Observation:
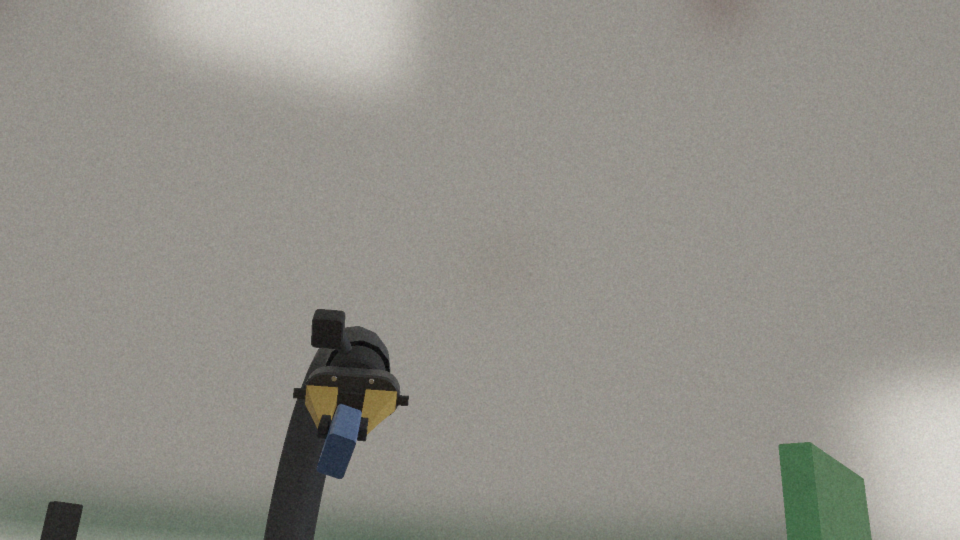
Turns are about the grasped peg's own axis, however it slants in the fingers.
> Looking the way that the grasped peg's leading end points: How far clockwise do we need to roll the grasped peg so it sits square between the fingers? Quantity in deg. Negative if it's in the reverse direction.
16

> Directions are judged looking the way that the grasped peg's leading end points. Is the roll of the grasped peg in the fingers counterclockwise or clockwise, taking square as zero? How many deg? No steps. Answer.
16 degrees counterclockwise

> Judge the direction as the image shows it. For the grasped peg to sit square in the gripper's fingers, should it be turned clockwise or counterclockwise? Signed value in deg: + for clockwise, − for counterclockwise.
-16
